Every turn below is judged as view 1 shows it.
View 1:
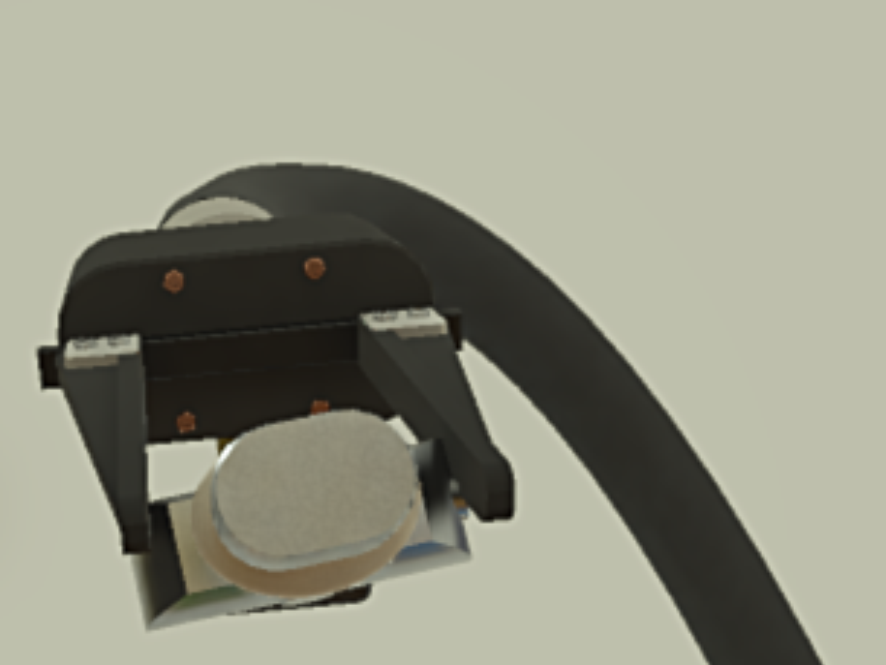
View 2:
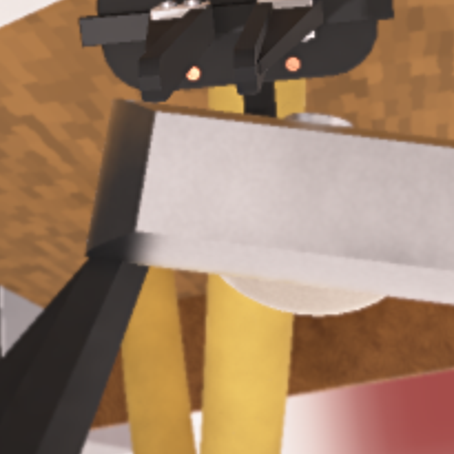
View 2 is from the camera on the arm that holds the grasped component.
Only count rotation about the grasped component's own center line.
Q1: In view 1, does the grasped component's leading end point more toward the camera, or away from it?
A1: Toward

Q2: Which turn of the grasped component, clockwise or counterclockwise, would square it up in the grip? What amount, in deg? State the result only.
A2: Clockwise, 7°

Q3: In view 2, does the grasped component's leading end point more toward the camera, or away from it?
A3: Away
